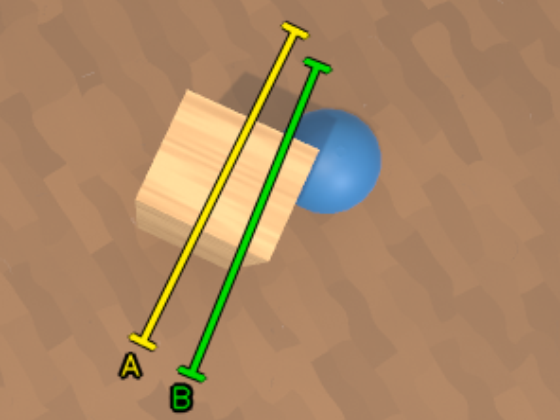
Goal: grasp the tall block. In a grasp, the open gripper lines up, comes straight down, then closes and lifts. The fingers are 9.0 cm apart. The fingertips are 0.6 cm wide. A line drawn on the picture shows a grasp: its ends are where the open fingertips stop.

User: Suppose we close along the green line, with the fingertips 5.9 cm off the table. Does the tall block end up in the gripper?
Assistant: Yes.
